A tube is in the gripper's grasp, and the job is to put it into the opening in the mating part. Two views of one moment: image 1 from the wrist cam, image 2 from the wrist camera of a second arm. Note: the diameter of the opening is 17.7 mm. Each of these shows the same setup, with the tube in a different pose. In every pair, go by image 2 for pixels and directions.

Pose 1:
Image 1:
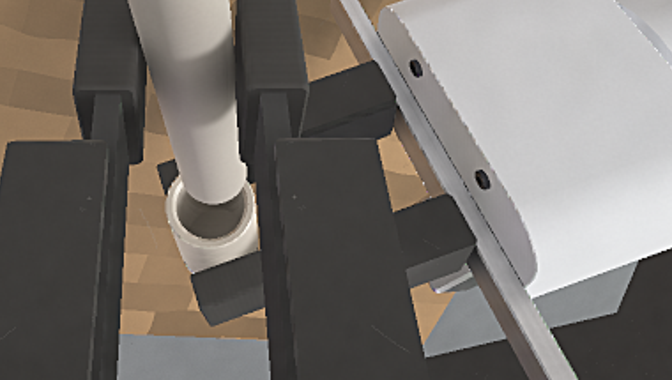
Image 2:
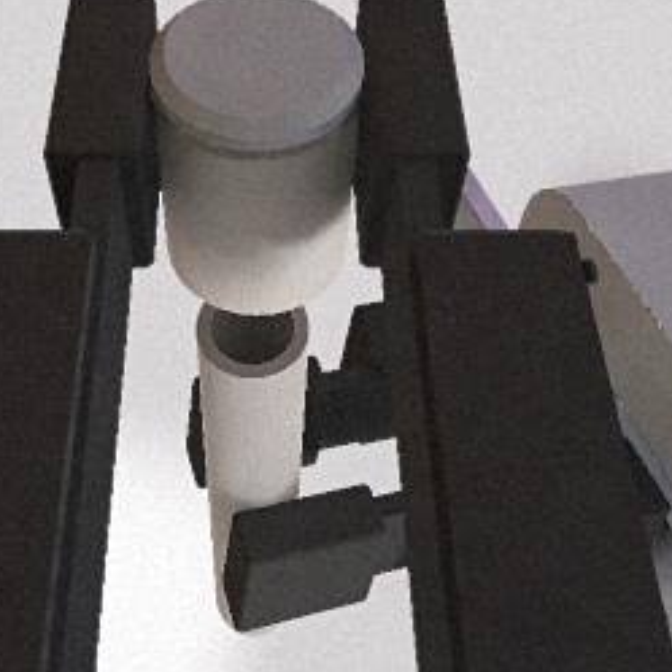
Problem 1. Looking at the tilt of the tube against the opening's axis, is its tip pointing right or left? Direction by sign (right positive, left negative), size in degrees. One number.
0
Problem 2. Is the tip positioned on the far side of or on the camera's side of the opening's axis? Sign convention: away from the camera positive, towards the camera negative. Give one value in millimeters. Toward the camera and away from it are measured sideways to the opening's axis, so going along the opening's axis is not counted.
-2.6
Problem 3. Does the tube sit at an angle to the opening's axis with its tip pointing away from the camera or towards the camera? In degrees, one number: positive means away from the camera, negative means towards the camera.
0

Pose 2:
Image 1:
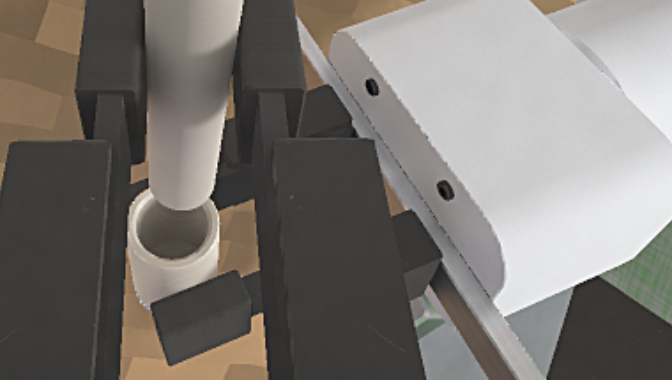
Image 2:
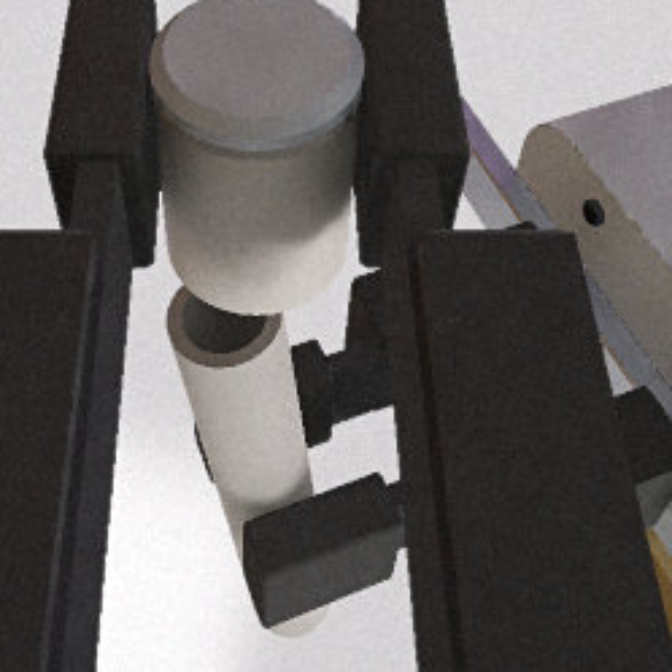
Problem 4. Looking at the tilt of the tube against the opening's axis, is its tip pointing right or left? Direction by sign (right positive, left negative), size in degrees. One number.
-6
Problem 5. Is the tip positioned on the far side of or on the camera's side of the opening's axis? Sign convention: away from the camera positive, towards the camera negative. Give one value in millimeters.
-4.1
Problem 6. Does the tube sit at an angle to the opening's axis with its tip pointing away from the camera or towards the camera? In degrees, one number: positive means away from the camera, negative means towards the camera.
0

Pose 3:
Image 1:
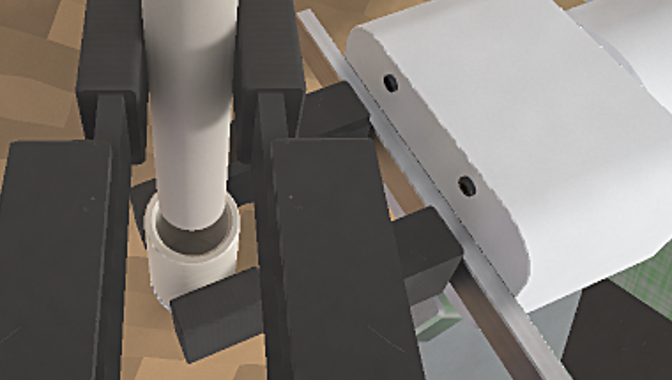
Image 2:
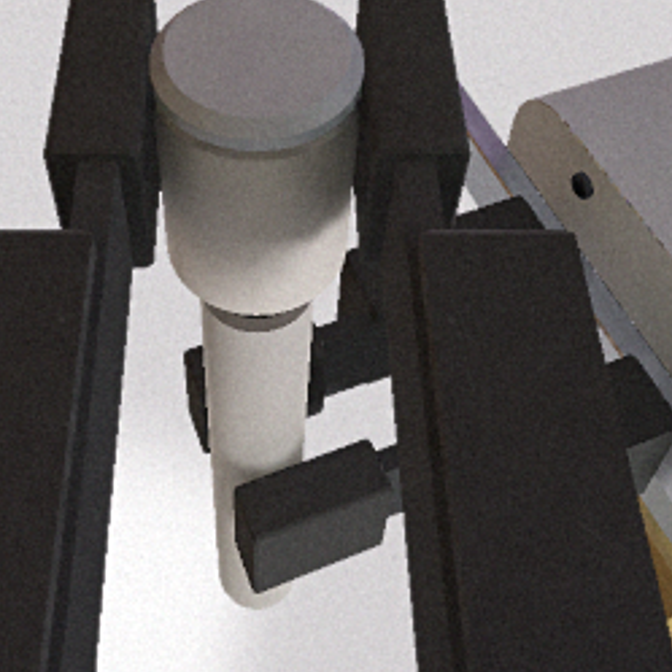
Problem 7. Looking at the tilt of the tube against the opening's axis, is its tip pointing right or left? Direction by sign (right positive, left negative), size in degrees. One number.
0
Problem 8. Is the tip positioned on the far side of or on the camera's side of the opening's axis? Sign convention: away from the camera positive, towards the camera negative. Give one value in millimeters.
0.0
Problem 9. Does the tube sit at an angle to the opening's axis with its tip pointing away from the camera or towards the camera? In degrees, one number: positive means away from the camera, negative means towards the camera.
0

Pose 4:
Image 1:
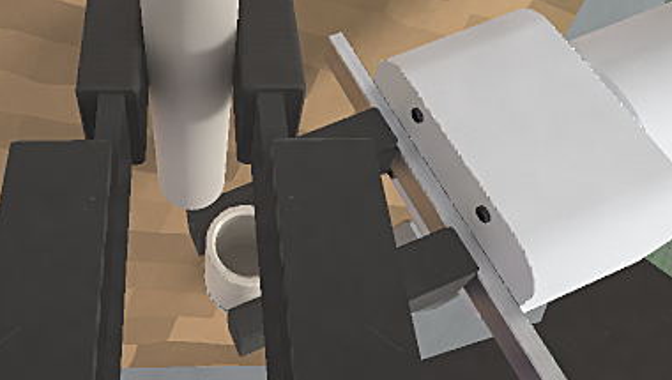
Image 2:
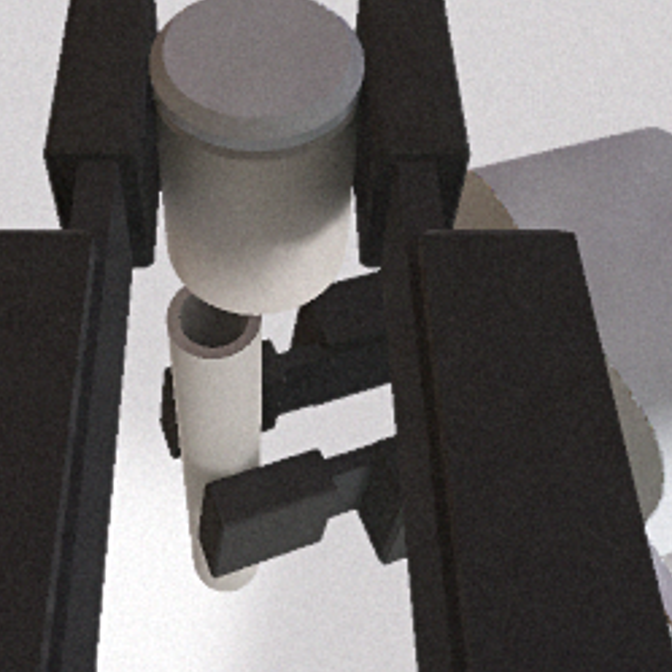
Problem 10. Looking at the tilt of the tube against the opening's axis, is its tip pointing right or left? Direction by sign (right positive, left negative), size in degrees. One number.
0
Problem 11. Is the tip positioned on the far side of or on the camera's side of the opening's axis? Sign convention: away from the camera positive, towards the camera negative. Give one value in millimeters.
14.0
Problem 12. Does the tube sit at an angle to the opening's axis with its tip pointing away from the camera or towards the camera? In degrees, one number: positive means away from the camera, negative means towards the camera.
0

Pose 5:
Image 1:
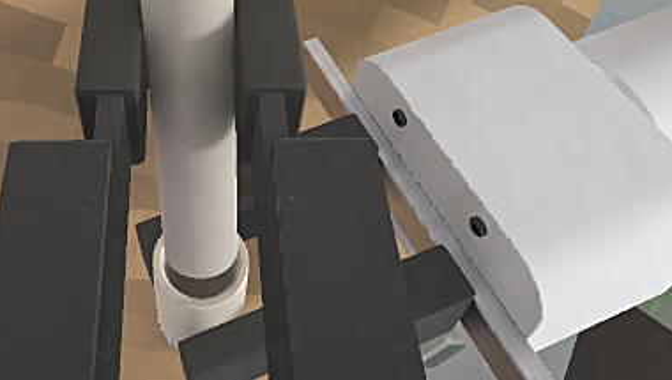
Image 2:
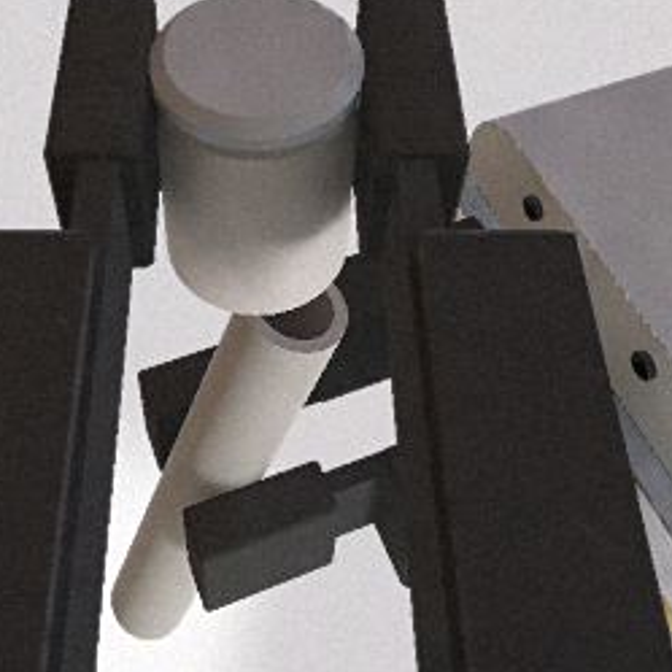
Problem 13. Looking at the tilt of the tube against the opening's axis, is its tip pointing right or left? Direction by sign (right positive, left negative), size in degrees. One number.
15
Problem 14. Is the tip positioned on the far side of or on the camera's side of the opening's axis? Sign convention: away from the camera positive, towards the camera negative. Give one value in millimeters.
2.3
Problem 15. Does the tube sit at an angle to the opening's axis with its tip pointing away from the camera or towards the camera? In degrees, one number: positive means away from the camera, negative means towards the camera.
4

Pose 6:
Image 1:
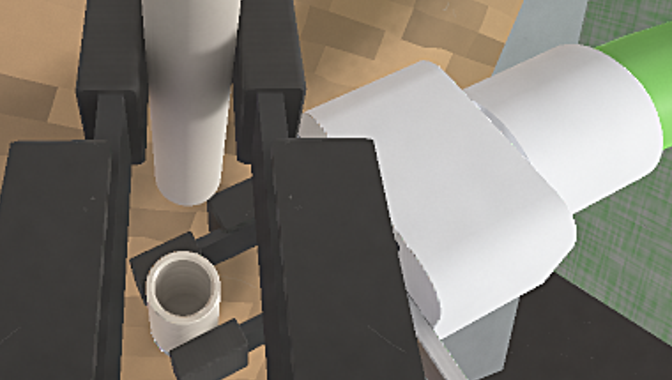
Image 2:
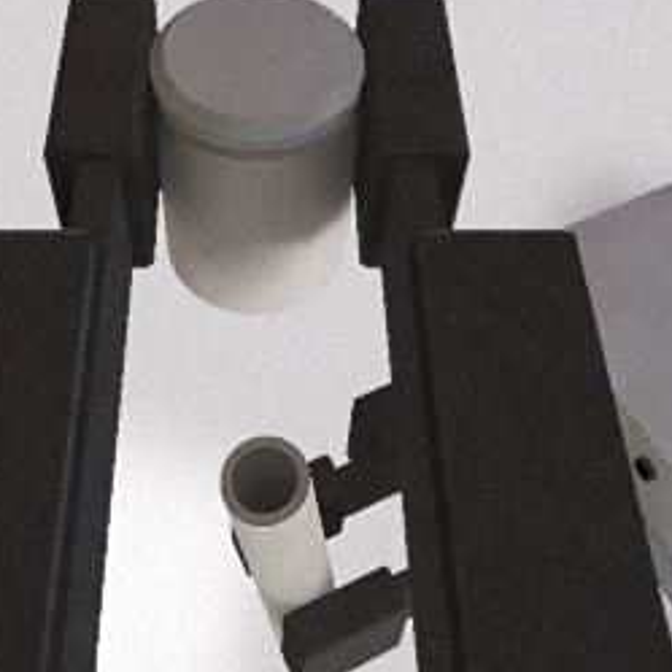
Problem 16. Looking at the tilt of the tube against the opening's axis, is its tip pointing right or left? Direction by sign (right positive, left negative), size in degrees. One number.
-7
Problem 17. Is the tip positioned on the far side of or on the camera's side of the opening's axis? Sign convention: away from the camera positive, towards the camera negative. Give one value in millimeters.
-1.7
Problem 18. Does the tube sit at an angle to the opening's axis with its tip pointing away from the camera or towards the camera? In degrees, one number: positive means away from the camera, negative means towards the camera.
-2
